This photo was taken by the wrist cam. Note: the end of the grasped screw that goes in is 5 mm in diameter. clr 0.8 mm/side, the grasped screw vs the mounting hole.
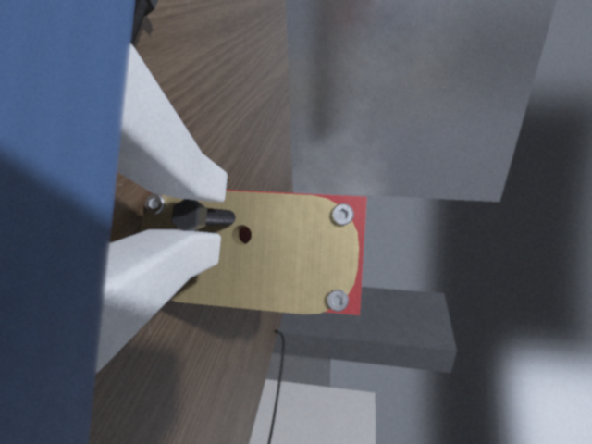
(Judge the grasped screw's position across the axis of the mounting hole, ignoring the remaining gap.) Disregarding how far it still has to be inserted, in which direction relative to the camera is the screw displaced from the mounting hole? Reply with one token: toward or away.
away
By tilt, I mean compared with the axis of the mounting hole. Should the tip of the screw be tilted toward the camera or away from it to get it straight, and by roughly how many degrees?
Away from the camera, 6.7°
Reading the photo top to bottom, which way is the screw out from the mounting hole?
Toward the top
